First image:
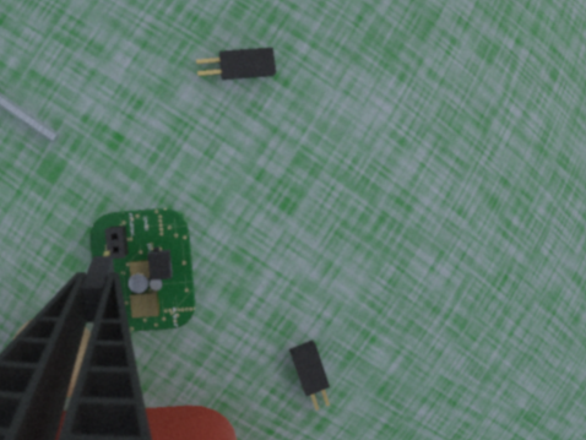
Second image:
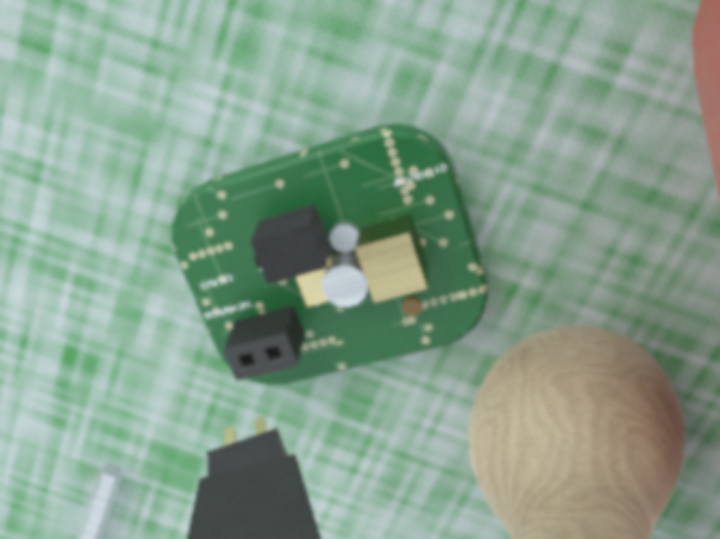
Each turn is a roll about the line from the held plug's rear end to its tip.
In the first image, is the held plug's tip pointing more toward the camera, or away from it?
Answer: away
